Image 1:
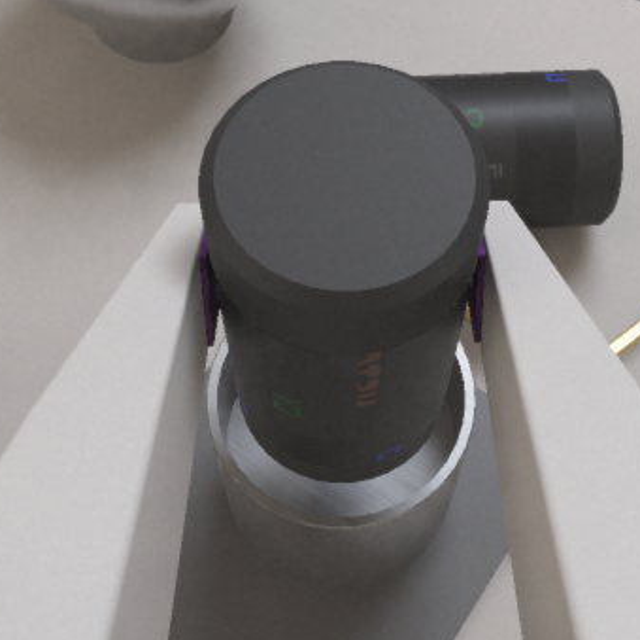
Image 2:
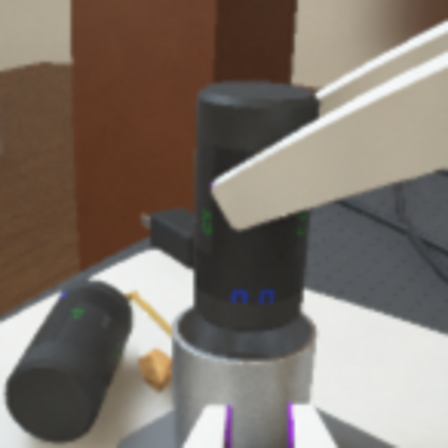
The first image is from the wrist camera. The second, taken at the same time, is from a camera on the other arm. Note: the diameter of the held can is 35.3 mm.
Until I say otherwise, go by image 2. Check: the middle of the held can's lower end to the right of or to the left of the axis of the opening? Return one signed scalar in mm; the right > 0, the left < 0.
0.8
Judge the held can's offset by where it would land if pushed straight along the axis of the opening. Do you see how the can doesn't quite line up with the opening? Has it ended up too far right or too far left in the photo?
It's ended up too far right.
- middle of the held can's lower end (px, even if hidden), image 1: (342, 386)
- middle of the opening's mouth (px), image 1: (341, 394)
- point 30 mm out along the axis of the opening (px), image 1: (342, 325)
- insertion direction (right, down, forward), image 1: [-0.04, 0.44, 0.90]
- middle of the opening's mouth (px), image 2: (244, 326)
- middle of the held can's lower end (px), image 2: (247, 309)
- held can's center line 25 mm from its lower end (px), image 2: (251, 237)
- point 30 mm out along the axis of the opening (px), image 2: (248, 240)
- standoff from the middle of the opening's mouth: 6.1 mm
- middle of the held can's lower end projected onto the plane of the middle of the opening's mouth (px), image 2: (246, 326)
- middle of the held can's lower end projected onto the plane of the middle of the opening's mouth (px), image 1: (341, 399)
